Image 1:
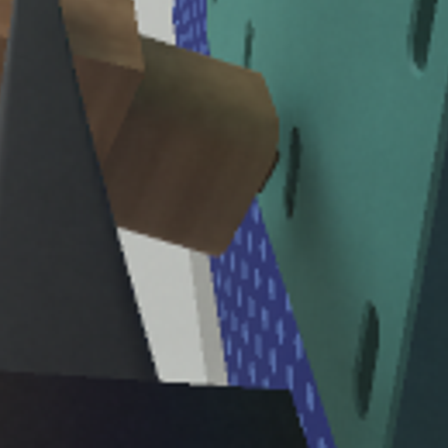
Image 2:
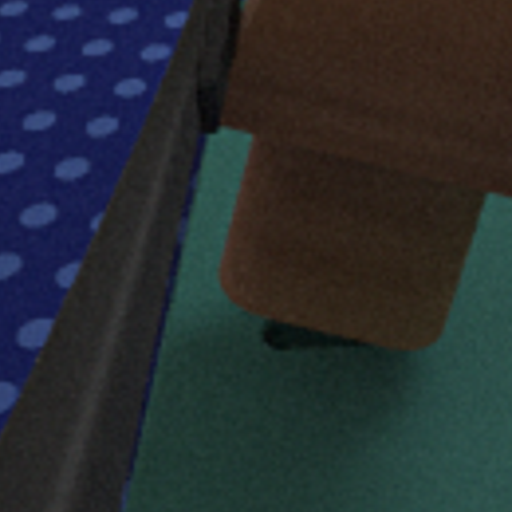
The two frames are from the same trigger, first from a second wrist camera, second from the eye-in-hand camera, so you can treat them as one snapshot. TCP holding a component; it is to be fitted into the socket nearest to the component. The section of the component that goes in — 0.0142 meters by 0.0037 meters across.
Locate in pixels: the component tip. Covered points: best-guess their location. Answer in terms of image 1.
(269, 172)

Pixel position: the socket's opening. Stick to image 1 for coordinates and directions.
(292, 173)

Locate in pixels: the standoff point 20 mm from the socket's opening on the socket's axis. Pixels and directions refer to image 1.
(170, 169)

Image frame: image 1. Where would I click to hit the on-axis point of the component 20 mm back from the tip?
(155, 137)

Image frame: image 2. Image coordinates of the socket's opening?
(327, 328)

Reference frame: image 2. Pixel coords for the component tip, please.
(325, 302)

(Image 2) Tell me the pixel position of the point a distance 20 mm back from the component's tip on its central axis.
(364, 166)

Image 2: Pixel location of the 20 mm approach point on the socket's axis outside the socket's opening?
(314, 188)

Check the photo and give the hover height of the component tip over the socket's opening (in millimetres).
3.7

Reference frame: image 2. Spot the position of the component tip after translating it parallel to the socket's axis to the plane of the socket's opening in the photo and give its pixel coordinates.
(327, 328)

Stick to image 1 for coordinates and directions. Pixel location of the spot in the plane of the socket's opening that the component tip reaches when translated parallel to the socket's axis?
(292, 173)

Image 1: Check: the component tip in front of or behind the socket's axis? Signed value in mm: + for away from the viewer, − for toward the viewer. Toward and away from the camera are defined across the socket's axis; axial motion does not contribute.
0.0

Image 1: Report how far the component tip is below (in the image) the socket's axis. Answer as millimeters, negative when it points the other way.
-0.1

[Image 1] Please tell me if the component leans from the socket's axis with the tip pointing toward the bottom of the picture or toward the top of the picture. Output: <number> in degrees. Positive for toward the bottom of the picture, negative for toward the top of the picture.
14.1

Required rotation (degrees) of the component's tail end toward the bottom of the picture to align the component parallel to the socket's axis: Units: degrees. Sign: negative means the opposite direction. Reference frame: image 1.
14.1

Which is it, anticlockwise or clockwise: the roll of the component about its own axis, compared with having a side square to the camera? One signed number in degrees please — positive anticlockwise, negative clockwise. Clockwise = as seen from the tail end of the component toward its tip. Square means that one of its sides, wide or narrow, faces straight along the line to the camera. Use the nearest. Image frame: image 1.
-32.0

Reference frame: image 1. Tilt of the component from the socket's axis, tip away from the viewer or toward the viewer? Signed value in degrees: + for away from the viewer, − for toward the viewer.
10.8

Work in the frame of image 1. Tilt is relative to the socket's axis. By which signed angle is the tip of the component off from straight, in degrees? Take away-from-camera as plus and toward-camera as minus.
+10.8°
